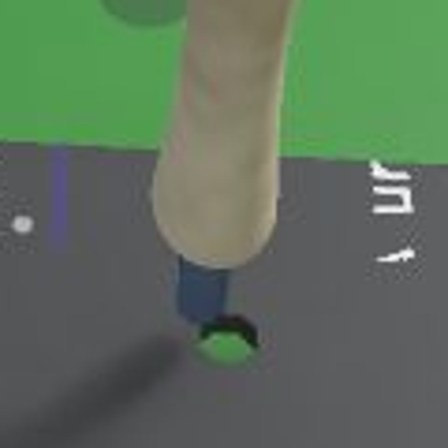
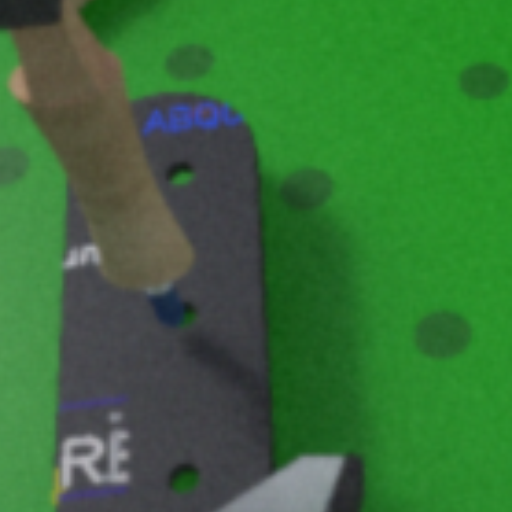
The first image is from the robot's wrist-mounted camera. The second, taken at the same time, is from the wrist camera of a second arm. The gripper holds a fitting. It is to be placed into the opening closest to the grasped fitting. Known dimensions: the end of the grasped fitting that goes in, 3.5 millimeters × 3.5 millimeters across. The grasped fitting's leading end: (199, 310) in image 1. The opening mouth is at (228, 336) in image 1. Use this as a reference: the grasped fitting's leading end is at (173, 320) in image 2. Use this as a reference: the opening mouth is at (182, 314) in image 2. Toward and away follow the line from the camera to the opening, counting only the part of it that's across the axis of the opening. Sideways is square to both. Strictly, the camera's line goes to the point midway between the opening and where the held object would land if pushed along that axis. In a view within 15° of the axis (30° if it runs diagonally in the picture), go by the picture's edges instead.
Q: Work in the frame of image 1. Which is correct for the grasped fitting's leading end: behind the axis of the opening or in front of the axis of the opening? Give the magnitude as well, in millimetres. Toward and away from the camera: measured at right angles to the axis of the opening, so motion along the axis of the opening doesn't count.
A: Behind, 0.4 mm

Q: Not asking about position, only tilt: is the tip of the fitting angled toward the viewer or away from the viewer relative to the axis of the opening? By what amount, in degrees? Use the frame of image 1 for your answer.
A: 0.0 degrees

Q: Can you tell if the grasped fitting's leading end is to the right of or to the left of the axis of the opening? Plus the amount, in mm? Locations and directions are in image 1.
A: Left, 2.4 mm

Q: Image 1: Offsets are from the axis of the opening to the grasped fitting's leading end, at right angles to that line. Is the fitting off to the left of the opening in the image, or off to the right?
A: It's off to the left.
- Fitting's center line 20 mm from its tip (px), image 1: (222, 135)
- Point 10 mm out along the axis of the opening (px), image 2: (163, 272)
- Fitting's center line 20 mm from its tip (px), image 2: (133, 229)
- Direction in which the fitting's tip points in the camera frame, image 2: [0.04, 0.49, 0.87]
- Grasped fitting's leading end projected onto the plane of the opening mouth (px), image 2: (177, 328)
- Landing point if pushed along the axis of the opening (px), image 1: (196, 328)

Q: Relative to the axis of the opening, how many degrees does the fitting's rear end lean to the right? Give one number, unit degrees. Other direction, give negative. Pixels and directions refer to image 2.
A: 0.0

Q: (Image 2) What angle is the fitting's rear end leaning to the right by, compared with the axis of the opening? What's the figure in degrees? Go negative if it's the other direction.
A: 0.0
